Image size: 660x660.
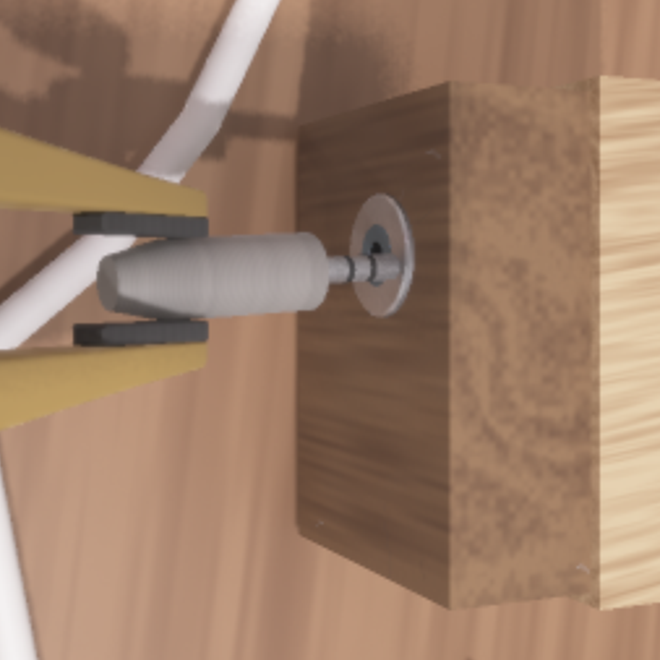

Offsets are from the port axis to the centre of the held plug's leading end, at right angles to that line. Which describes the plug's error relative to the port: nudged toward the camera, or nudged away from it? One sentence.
It's nudged toward the camera.
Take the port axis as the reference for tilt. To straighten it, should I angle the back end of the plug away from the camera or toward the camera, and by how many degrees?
Away from the camera, 8.2 degrees
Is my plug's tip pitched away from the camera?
Yes.
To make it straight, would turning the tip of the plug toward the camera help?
Yes
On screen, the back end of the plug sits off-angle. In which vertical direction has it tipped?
Down
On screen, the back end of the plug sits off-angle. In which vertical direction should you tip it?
Up
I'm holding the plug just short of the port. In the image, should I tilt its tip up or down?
Down
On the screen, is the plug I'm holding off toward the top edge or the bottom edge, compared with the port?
bottom
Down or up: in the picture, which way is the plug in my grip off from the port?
down
